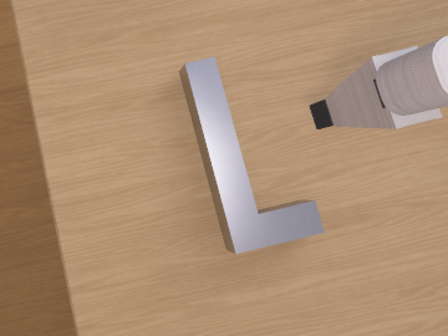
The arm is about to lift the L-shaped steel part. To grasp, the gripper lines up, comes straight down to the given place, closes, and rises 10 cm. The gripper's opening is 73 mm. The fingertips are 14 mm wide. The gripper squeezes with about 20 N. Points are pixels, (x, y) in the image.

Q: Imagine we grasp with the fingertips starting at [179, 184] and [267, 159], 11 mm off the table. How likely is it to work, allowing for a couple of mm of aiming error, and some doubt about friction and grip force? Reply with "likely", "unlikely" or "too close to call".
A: likely
